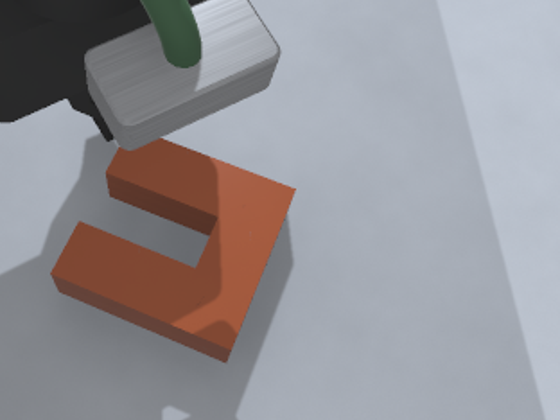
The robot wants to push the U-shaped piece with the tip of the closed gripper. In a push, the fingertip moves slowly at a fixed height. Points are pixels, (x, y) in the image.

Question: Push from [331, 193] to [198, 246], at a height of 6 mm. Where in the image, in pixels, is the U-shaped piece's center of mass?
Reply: [184, 243]

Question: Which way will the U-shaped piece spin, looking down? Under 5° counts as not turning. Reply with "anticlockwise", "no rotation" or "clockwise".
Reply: no rotation
